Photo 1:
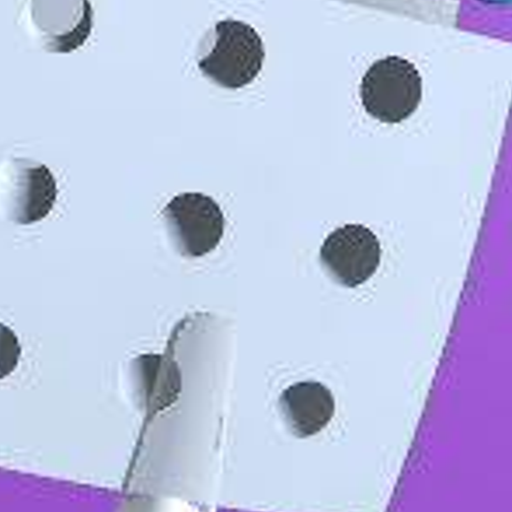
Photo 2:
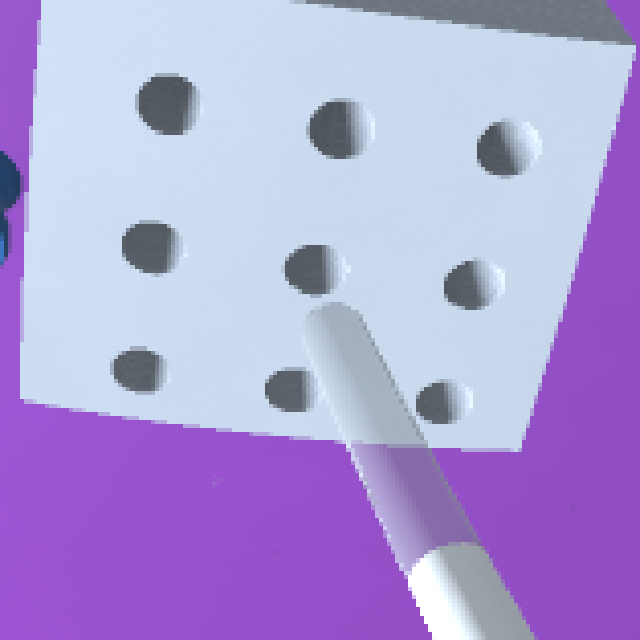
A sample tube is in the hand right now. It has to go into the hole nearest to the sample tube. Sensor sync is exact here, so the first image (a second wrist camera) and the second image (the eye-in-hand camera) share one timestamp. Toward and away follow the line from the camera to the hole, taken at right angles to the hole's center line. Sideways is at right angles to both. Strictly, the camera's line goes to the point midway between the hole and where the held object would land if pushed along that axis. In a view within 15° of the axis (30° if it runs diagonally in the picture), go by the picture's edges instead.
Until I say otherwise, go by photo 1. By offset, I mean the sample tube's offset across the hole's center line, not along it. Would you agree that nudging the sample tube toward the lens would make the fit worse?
No
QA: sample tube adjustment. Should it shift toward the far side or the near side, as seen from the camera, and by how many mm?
Near side, 6 mm
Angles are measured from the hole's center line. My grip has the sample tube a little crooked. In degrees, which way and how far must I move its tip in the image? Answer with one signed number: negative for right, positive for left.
11°
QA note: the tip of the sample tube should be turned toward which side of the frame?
Left
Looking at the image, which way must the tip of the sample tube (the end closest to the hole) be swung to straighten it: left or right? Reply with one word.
left
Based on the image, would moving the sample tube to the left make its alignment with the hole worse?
Yes
